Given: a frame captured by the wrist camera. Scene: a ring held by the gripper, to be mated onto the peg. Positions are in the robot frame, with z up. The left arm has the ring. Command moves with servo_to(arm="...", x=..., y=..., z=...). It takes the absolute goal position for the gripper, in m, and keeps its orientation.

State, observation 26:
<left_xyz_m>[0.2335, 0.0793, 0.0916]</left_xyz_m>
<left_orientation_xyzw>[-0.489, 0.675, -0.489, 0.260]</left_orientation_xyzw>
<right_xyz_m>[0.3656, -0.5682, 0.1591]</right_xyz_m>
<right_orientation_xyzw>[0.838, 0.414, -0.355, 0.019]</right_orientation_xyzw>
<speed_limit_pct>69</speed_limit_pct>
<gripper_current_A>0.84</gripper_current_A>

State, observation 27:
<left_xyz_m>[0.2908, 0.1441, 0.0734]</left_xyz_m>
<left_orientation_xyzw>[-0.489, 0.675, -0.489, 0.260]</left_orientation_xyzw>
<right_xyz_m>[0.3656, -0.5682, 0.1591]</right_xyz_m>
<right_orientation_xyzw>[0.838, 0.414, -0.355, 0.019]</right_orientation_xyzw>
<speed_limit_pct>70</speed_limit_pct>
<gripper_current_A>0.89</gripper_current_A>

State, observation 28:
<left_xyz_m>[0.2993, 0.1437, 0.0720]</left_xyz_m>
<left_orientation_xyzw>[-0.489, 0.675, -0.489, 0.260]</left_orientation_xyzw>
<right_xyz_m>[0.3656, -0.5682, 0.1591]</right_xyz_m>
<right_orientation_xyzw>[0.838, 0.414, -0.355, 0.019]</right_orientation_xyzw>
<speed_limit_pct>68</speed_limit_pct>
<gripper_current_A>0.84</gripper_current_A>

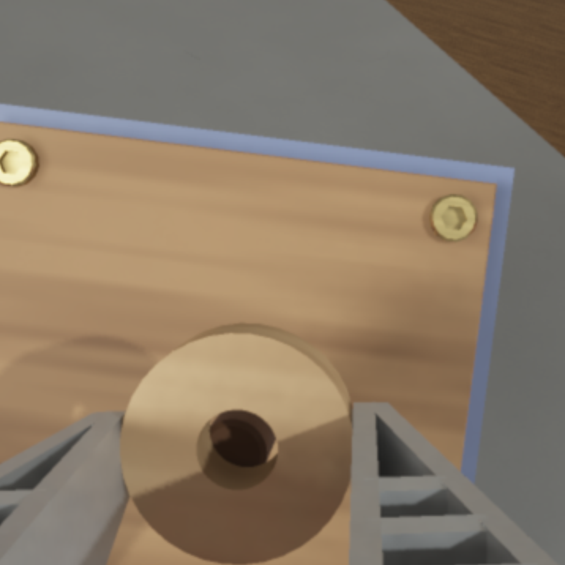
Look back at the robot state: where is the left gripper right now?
[0.2993, 0.1437, 0.0720]
